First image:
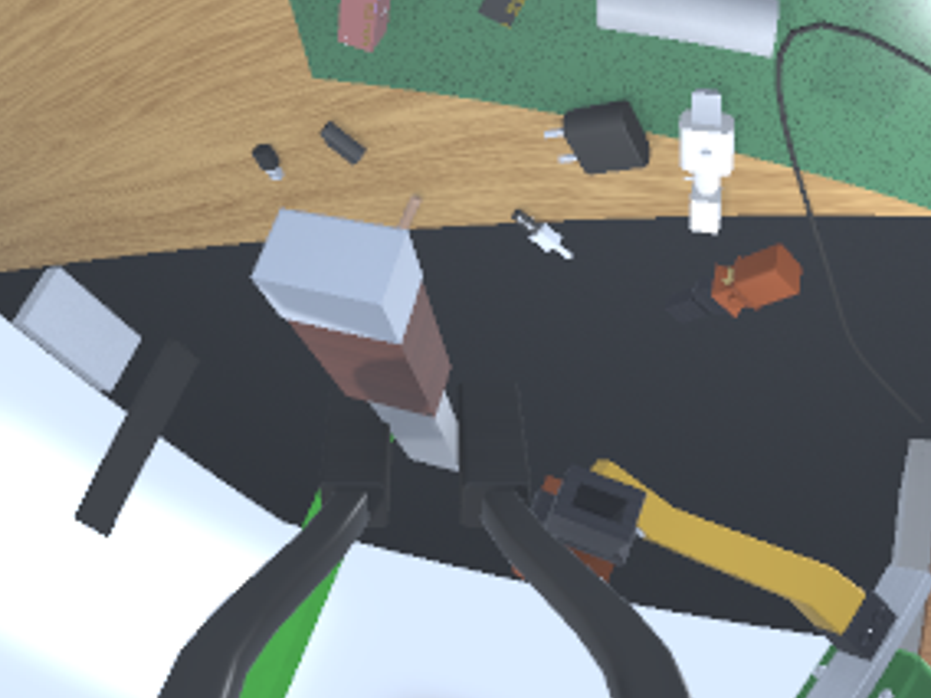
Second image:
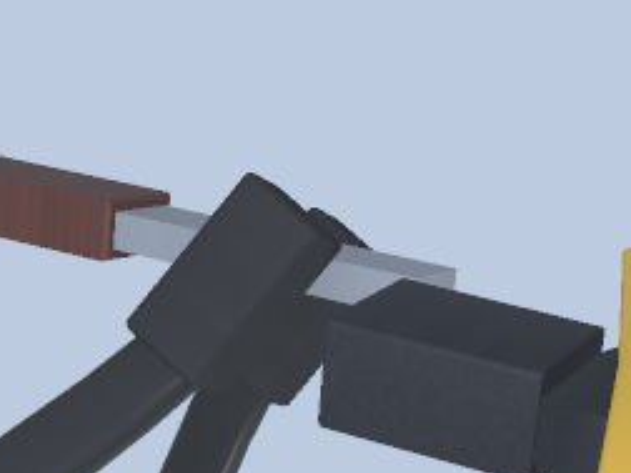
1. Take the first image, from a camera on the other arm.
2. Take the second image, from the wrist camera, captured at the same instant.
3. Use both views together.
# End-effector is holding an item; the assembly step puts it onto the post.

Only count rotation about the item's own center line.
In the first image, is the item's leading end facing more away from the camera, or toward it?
Toward
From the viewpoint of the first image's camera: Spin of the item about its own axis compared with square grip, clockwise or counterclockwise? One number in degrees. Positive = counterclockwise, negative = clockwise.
+17
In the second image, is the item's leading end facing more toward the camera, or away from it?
Away
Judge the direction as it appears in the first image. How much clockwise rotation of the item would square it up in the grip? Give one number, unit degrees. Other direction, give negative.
+17
